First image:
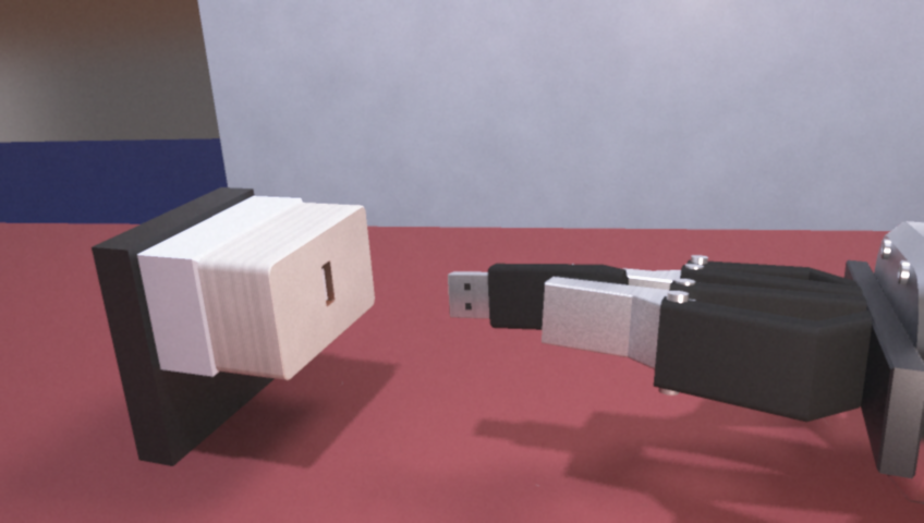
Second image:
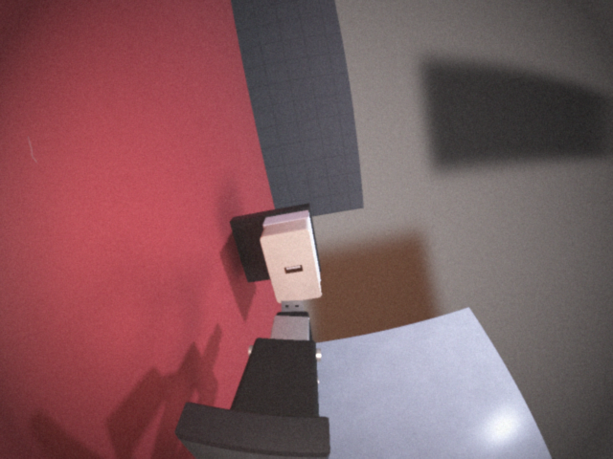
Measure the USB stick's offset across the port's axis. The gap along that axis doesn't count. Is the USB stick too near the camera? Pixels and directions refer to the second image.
No
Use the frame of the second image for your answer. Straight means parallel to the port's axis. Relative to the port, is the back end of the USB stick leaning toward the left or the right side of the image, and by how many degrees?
Toward the right side, 3.6 degrees
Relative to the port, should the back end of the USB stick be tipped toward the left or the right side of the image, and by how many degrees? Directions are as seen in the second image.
Toward the left side, 3.6 degrees
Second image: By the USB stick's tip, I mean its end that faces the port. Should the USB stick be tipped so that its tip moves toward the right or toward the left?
Its tip should move toward the right.
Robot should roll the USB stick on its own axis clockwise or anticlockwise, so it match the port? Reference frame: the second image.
anticlockwise
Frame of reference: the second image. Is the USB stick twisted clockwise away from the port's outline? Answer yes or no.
Yes
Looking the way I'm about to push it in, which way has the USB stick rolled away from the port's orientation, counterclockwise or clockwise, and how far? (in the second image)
Clockwise, 11.4°.
